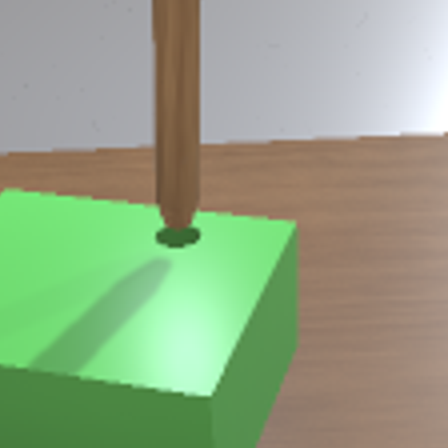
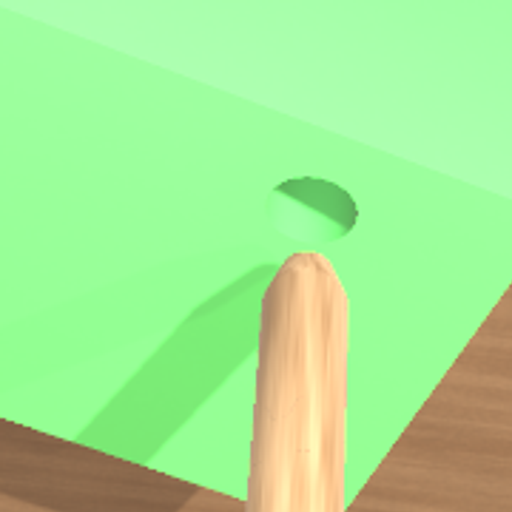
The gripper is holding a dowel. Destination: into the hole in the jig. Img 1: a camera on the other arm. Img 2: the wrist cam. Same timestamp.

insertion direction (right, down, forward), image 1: [0.01, 0.83, 0.56]
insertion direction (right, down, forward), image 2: [0.11, -0.65, 0.75]
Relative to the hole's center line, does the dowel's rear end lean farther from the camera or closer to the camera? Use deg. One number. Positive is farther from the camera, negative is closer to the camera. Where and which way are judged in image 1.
6
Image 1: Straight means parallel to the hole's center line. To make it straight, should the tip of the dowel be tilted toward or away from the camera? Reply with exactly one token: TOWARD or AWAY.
AWAY
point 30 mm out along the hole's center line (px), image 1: (164,79)
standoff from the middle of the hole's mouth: 4.4 mm
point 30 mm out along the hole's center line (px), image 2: (271,475)
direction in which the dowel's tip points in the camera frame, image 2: [0.03, -0.57, 0.82]
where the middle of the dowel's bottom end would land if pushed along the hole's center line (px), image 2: (312,236)
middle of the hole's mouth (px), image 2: (311,210)
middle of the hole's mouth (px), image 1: (178,235)
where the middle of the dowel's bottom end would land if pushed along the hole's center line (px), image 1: (179,245)
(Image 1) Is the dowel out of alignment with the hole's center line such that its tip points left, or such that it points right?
left
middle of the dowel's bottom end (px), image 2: (307,271)
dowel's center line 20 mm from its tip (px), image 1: (177,114)
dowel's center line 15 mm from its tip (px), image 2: (301,387)
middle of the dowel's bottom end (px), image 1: (177,224)
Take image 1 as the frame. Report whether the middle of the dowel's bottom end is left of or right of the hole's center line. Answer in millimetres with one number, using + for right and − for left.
0.1
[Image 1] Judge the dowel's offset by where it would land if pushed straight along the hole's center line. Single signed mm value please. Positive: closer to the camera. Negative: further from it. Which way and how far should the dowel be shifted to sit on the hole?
-3.4
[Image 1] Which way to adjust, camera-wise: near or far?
Far.
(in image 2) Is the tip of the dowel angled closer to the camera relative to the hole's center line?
no
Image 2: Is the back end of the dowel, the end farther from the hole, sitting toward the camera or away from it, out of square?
Toward the camera
